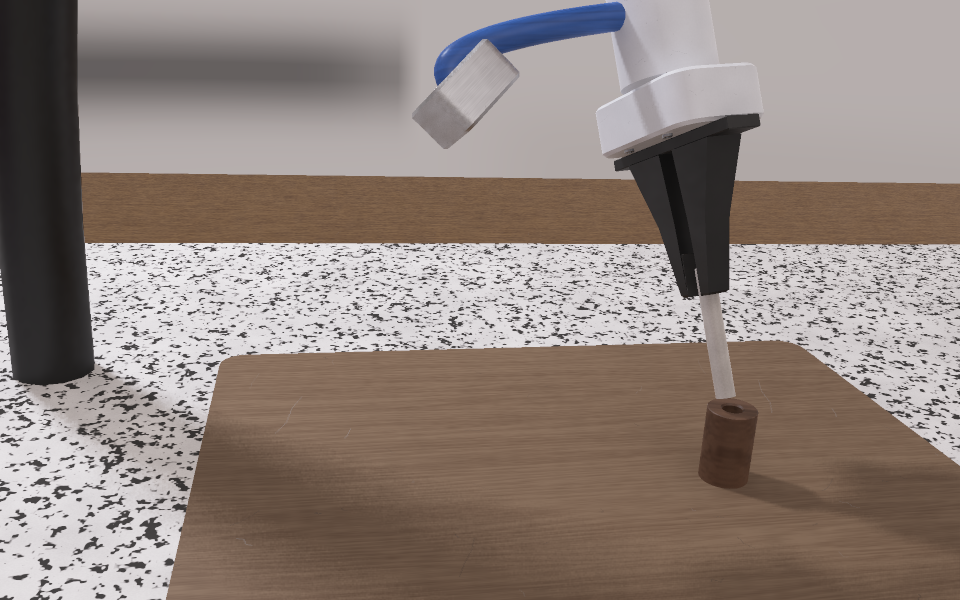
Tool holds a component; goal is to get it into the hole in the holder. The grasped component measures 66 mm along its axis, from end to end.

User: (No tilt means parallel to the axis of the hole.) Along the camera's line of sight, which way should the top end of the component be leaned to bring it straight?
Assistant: Toward the camera
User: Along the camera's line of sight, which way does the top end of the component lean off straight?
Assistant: Away from the camera
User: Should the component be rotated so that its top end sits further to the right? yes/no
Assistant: yes
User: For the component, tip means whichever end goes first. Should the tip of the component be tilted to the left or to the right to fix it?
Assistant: The tip should be tilted to the left.
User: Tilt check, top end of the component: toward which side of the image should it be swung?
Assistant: Right
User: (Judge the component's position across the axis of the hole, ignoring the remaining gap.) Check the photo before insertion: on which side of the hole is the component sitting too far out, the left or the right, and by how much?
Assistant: The left, 4.1 mm
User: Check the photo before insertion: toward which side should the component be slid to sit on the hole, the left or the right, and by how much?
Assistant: The right, 4.1 mm
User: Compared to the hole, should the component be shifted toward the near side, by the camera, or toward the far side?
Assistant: Toward the far side, 2.9 mm.
